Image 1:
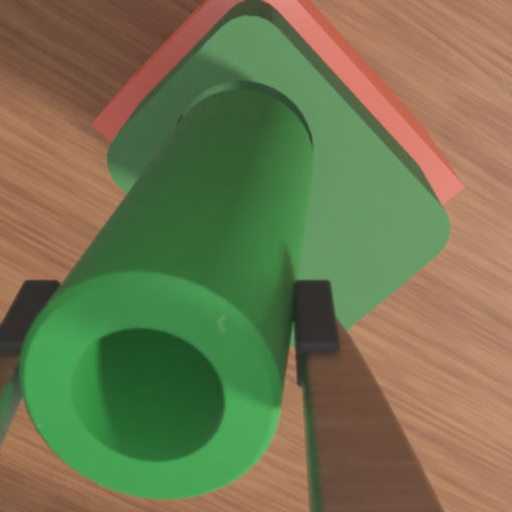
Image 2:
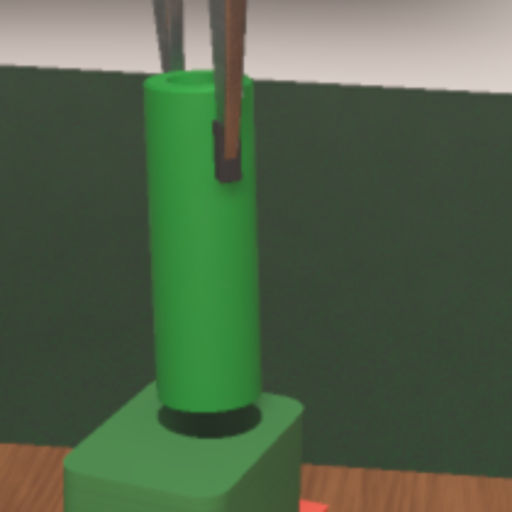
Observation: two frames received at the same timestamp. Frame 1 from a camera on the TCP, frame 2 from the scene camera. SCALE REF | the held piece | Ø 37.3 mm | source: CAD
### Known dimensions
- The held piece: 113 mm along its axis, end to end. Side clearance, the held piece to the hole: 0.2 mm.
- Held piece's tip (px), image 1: (241, 161)
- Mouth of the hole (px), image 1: (242, 152)
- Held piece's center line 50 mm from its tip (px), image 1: (213, 232)
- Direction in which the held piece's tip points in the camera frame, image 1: [0.09, -0.43, 0.90]
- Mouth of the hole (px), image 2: (209, 415)
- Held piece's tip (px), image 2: (209, 392)
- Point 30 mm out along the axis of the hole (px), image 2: (211, 337)
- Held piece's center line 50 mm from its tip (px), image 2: (204, 257)
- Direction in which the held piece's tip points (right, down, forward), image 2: [0.02, 0.97, 0.23]
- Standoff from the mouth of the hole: 8.9 mm
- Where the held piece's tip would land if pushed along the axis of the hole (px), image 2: (209, 415)
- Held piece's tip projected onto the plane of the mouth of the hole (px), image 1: (242, 153)
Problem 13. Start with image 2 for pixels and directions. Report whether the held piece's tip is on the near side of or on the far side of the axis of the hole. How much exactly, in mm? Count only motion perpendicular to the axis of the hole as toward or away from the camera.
Near side, 0.1 mm
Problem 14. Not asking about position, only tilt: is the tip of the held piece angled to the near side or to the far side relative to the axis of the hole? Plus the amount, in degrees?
Near side, 4°
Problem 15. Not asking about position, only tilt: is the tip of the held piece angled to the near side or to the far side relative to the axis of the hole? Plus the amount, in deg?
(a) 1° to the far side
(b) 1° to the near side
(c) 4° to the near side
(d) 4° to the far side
c
